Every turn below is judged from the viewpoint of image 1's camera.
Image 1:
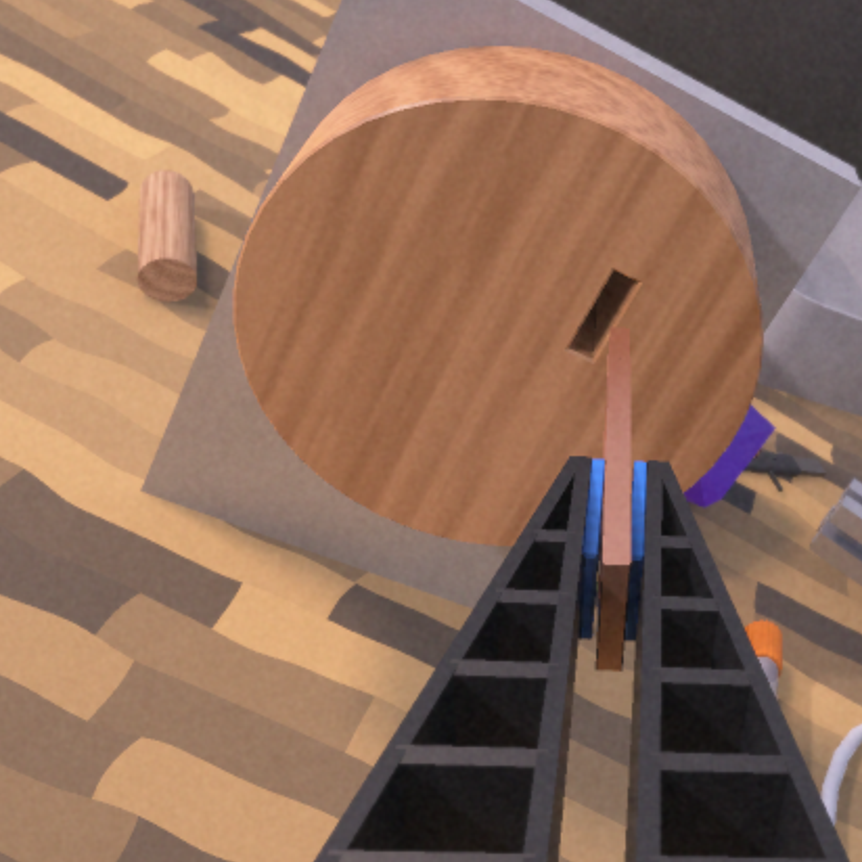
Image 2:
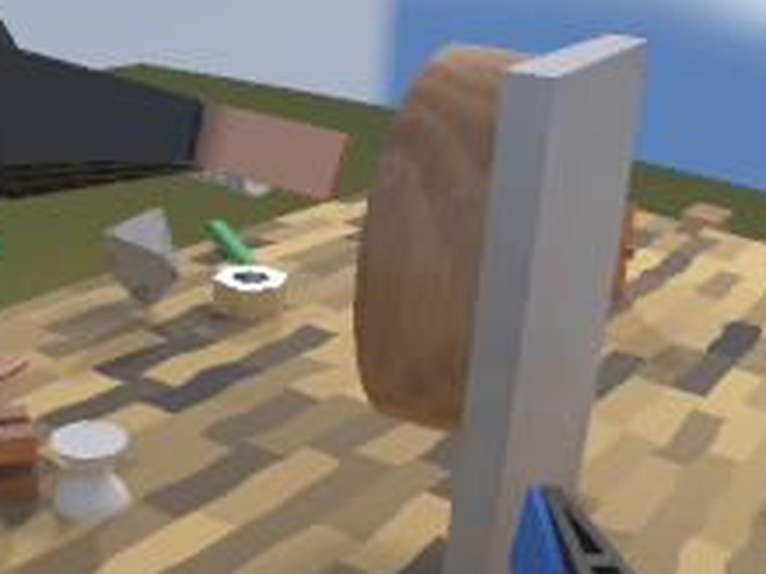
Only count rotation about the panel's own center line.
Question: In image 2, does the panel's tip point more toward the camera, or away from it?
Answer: toward
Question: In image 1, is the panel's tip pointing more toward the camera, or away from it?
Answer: away
